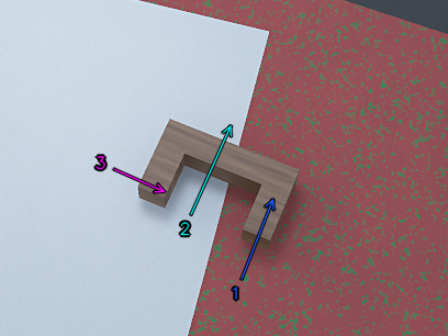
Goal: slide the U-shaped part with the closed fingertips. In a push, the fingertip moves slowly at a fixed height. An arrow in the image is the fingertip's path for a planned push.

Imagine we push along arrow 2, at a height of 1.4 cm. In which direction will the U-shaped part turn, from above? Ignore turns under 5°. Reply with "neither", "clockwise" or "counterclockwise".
clockwise
